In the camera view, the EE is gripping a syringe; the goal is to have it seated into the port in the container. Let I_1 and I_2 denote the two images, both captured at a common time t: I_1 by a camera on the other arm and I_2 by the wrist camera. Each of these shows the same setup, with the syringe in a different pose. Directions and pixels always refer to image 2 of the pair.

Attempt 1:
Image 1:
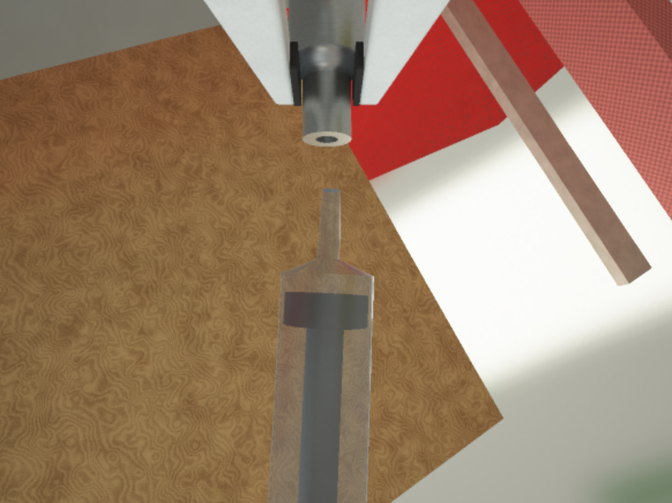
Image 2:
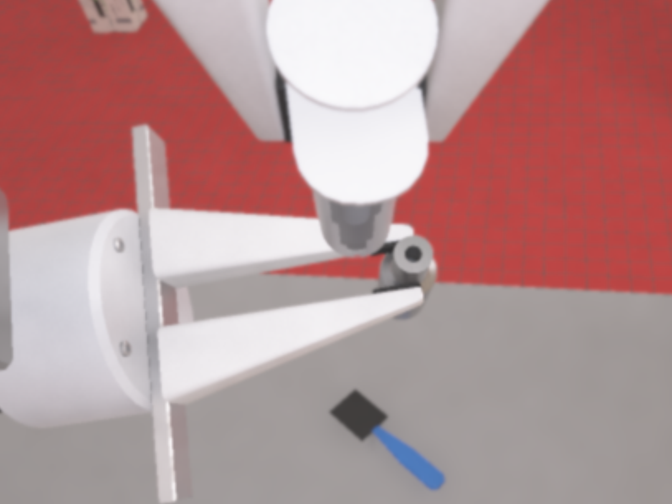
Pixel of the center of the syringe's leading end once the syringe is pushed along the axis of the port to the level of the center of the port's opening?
(355, 258)

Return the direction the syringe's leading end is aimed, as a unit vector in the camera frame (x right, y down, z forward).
[-0.02, 0.13, 0.99]

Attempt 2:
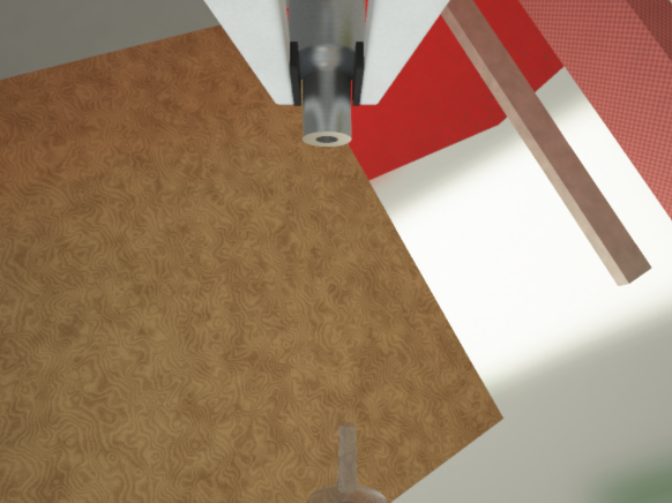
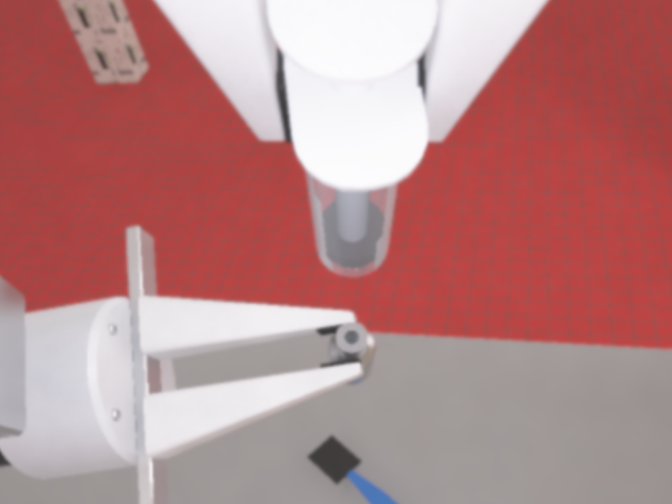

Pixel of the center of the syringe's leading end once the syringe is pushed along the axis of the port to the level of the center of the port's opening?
(352, 325)

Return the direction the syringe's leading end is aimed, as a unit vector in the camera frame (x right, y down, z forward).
[-0.03, 0.24, 0.97]

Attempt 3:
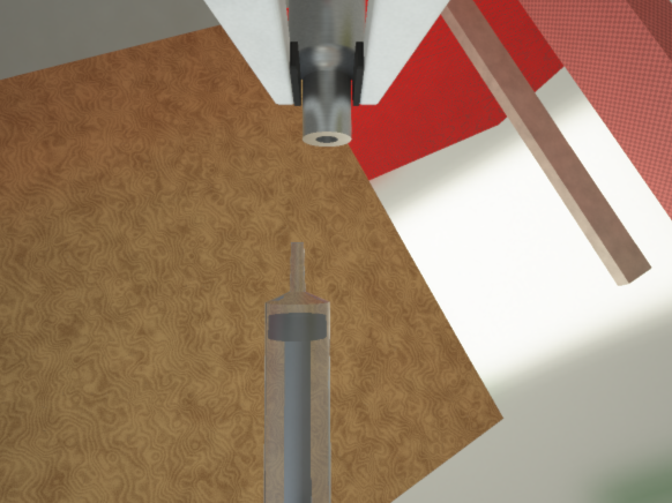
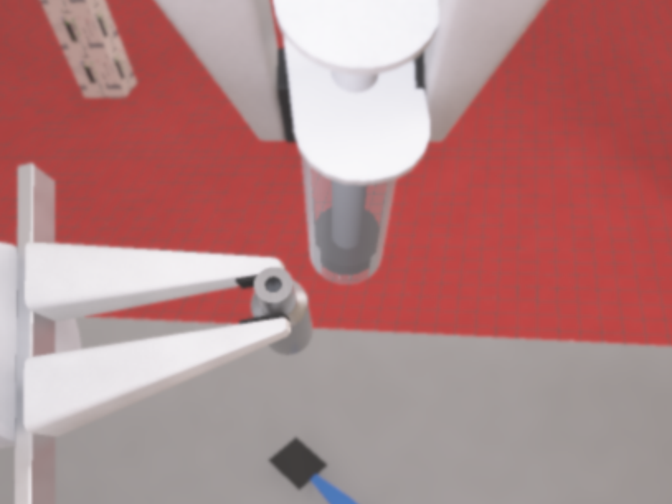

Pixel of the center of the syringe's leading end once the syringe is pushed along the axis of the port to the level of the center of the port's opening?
(345, 301)

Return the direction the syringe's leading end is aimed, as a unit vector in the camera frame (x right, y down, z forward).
[-0.06, 0.28, 0.96]

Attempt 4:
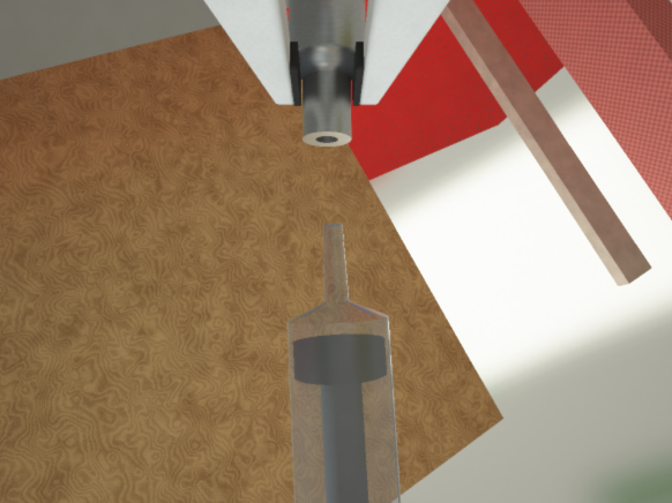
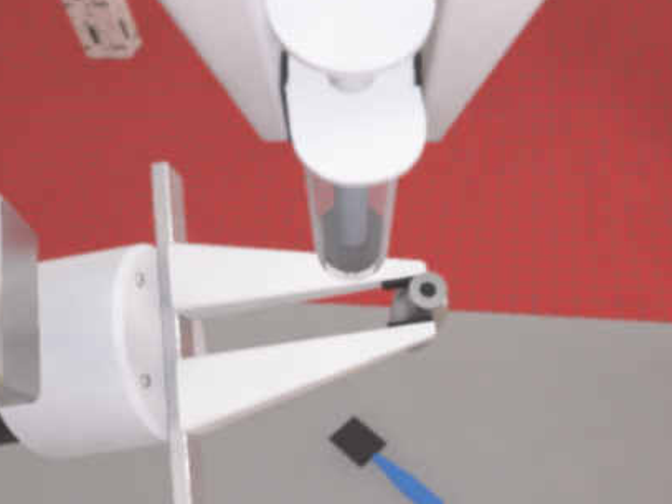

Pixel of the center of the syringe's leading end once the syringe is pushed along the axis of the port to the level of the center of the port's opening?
(350, 295)

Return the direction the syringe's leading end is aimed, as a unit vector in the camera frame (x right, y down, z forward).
[-0.03, 0.26, 0.96]

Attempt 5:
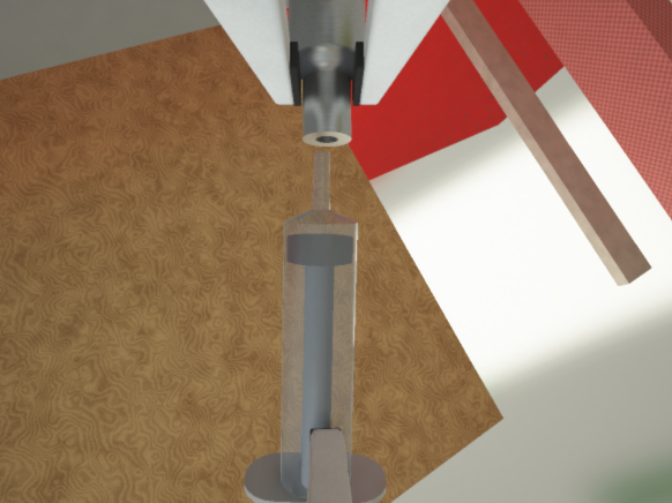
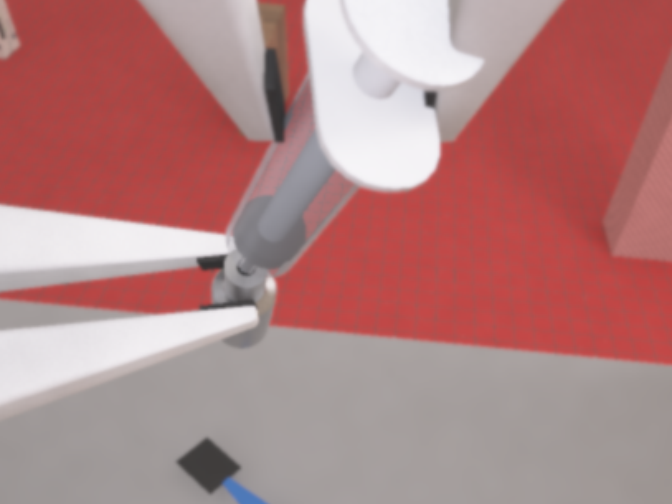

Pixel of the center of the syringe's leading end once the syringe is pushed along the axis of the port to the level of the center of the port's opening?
(246, 270)

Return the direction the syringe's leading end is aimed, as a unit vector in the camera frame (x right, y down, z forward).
[-0.41, 0.25, 0.88]
